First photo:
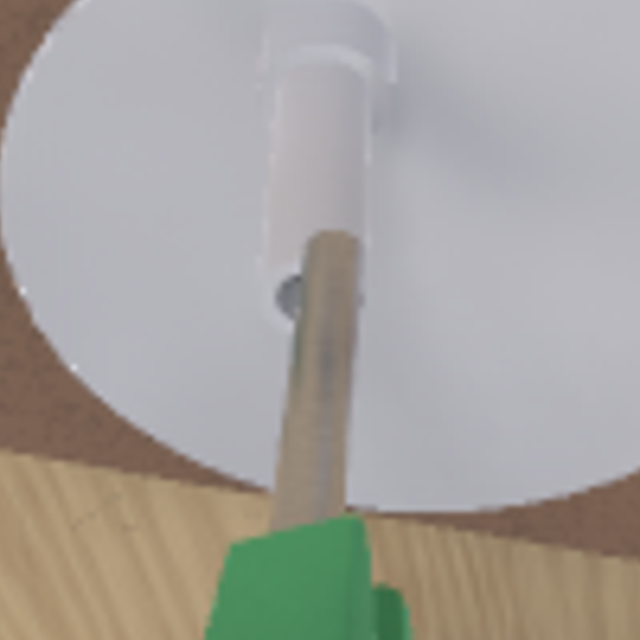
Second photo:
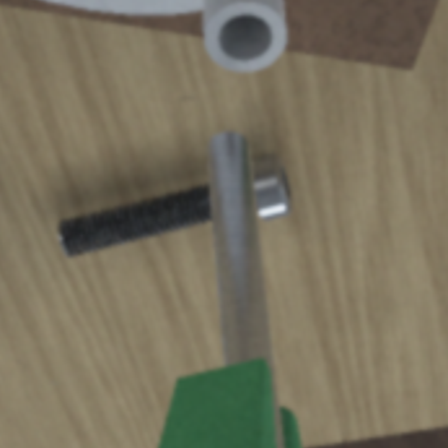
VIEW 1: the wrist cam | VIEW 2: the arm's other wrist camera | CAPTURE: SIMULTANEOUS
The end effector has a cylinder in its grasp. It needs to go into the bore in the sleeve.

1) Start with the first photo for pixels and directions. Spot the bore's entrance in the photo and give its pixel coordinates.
(310, 298)

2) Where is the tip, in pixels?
(334, 254)

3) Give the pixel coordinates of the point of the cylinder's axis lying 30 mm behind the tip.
(307, 511)

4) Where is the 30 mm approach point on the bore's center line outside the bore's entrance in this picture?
(293, 554)

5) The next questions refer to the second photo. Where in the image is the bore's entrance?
(245, 37)

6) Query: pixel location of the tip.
(228, 148)

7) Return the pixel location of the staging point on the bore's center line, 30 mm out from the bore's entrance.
(258, 208)

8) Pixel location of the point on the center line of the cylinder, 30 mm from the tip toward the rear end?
(246, 338)

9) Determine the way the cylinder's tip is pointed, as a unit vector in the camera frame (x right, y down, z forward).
[-0.07, -0.78, 0.63]

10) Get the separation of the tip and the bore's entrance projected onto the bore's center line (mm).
6.3 mm

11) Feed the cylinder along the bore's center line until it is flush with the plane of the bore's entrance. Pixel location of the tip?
(226, 115)

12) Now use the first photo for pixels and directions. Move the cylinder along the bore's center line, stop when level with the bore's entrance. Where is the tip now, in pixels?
(337, 205)

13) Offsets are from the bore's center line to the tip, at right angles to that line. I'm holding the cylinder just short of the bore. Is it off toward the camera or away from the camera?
It's off toward the camera.

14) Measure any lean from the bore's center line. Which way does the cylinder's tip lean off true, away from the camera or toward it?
Away

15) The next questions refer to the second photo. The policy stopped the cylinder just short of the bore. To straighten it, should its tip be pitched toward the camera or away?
Its tip should be pitched away from the camera.

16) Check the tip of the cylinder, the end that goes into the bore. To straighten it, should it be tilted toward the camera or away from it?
Away from it
